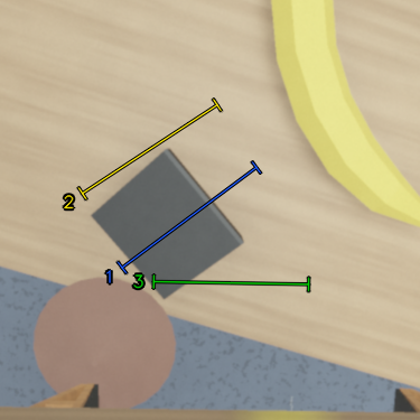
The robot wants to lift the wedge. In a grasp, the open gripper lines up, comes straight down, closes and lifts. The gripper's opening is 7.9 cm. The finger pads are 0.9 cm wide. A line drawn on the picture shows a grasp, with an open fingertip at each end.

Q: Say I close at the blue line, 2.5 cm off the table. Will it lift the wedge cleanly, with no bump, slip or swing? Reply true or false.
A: false
